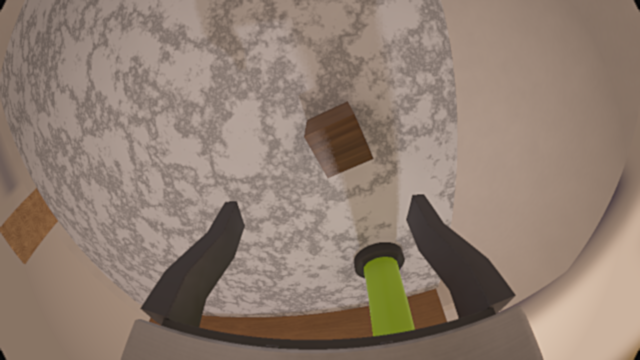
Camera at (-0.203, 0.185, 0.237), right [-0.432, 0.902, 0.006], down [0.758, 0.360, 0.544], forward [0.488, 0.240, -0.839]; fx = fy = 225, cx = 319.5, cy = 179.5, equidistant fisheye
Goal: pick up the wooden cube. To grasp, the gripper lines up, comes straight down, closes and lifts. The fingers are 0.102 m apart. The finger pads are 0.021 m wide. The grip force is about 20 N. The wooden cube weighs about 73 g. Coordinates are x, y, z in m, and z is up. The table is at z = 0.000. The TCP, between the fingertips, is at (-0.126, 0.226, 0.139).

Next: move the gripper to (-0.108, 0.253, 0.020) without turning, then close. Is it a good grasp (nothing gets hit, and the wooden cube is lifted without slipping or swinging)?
No.

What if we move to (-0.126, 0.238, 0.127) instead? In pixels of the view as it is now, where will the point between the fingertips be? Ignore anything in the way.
(341, 207)

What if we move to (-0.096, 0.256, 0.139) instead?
(344, 255)
